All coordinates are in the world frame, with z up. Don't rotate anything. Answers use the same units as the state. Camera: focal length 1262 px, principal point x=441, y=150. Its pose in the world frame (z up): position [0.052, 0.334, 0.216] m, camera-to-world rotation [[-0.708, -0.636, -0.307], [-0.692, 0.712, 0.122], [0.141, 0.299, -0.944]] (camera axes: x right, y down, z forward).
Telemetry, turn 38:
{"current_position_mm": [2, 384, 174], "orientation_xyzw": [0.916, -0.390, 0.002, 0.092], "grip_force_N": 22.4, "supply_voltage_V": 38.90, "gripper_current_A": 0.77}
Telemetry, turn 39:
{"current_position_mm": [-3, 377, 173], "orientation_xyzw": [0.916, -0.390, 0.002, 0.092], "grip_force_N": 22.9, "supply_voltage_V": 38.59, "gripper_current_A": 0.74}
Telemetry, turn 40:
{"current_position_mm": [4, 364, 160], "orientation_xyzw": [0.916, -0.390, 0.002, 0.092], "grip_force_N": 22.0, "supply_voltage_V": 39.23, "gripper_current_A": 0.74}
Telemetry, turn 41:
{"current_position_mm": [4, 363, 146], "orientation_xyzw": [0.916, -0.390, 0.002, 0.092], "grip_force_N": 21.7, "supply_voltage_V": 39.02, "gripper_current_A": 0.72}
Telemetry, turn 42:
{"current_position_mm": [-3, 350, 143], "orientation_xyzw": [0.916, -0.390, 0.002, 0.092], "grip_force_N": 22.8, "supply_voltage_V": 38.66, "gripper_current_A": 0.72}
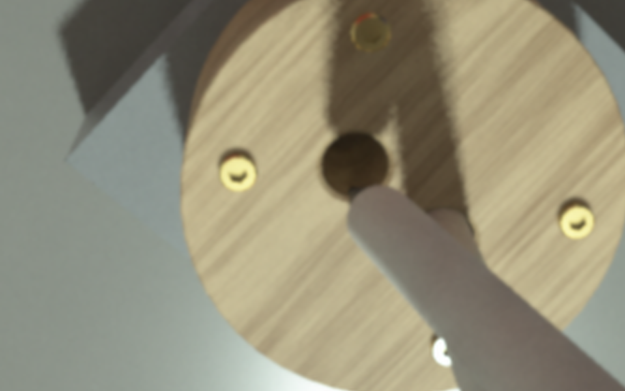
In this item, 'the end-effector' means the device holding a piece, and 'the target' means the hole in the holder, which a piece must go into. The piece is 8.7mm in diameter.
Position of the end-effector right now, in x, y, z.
[-3, 350, 143]

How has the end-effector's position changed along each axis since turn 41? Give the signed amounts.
[-7, -13, -3]

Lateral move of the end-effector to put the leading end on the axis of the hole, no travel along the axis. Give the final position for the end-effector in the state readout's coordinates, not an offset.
[-1, 347, 143]
